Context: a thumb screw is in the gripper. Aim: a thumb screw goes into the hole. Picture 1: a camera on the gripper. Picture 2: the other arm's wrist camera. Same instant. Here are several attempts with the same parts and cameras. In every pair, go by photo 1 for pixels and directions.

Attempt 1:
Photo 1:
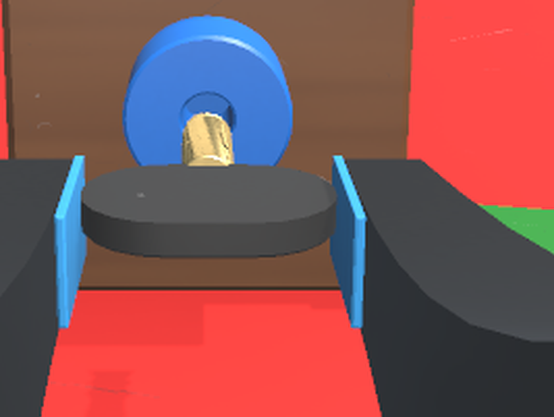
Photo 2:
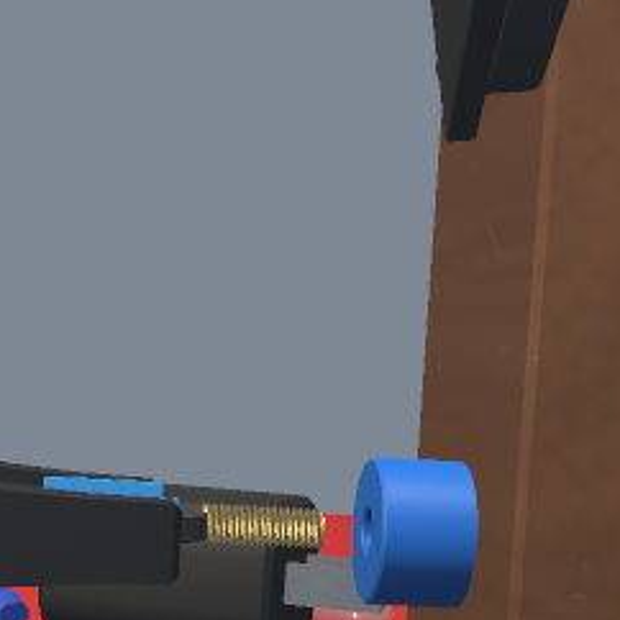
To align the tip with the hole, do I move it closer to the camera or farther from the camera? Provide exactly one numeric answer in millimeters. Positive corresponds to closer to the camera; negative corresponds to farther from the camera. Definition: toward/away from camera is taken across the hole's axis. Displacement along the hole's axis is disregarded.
0.1
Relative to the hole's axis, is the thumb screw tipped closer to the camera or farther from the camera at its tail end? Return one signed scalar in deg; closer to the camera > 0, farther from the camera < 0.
0
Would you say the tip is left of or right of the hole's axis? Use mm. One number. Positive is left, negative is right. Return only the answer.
0.1
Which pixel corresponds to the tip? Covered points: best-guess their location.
(206, 135)

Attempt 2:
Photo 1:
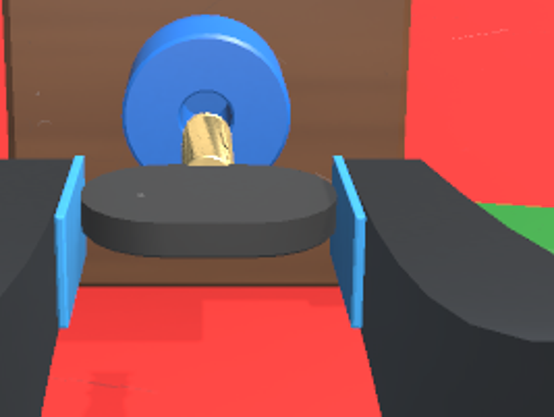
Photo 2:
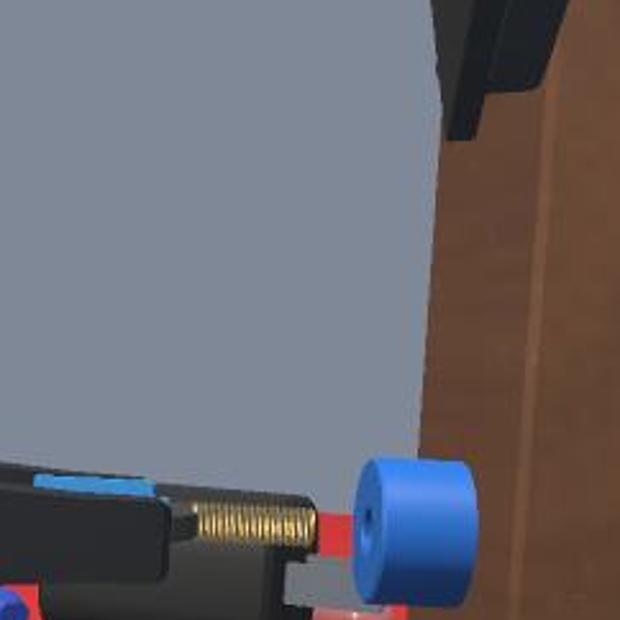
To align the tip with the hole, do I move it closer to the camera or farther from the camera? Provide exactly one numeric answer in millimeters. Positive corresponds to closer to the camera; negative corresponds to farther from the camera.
0.0
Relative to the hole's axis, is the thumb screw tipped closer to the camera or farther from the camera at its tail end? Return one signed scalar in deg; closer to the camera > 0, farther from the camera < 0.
0
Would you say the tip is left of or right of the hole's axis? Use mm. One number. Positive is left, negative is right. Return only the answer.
0.0
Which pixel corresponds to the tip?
(206, 135)

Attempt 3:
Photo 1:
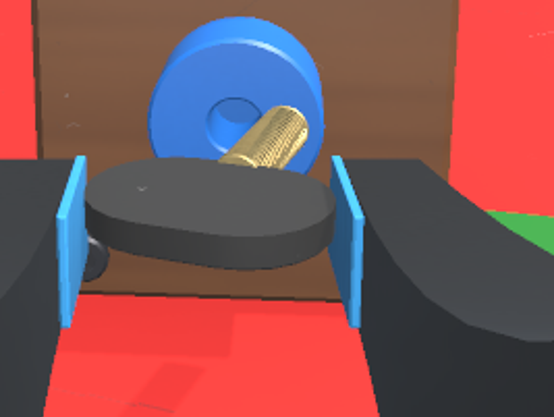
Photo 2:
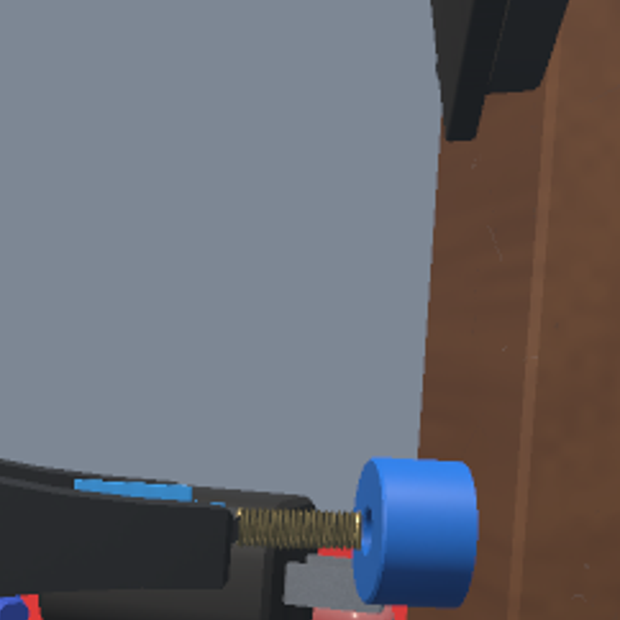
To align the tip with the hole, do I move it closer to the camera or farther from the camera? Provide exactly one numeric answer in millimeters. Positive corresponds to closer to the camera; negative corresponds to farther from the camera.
-0.8
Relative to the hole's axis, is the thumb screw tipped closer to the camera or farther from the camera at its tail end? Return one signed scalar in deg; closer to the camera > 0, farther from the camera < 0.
-4
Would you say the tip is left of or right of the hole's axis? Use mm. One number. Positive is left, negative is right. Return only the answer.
-5.1
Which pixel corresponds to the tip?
(286, 128)

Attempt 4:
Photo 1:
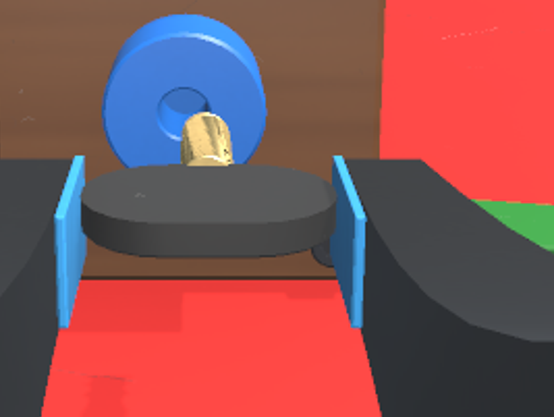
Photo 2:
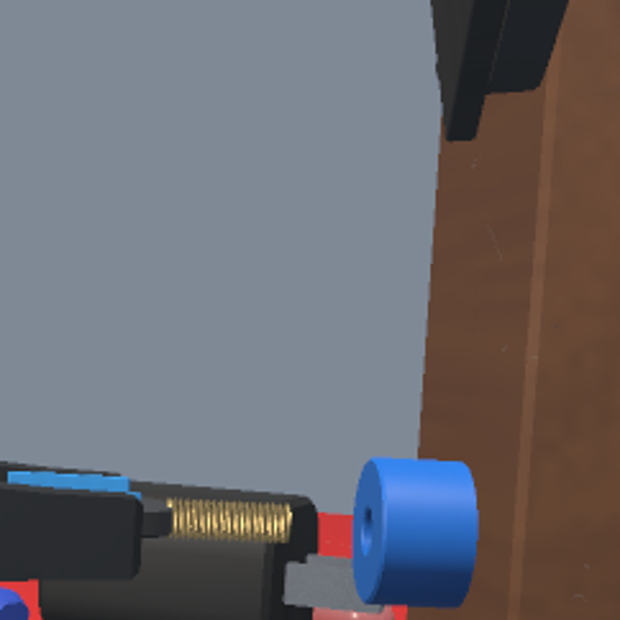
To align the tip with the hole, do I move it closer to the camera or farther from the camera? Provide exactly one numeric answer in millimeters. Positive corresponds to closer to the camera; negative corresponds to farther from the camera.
-0.6
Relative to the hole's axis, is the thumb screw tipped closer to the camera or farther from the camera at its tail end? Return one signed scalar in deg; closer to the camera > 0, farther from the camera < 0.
0
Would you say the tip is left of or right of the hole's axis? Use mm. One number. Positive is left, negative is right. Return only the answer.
-2.3
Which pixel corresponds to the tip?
(205, 135)

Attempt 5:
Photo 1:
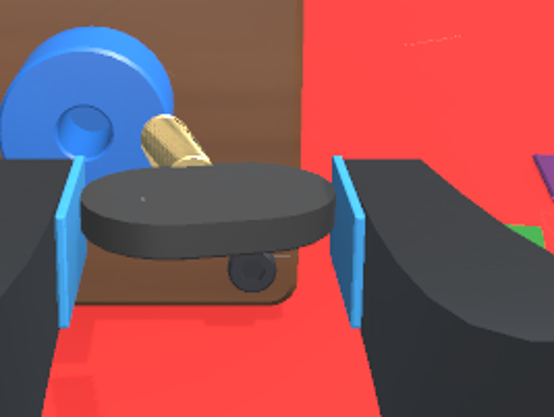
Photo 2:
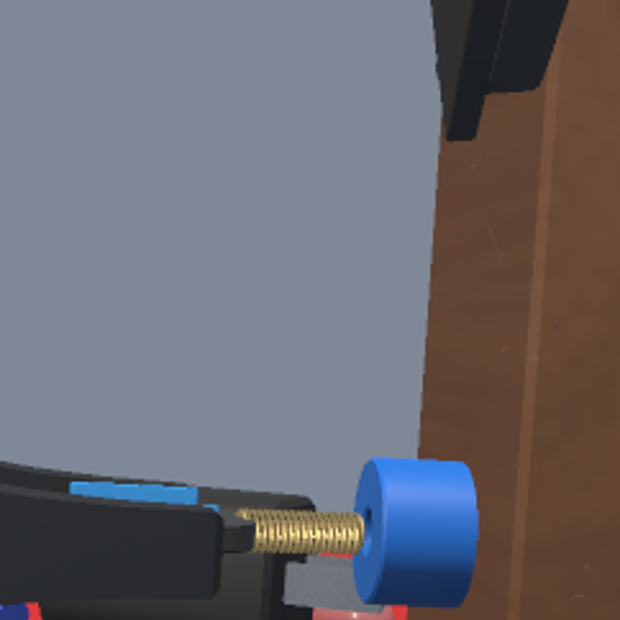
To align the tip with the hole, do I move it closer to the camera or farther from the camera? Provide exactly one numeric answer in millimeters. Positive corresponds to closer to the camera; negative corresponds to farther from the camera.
-2.2
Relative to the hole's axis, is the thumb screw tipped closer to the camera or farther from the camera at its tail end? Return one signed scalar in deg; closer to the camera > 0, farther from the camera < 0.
3
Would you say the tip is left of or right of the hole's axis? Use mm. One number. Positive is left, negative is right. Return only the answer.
-8.0
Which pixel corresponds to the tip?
(164, 137)
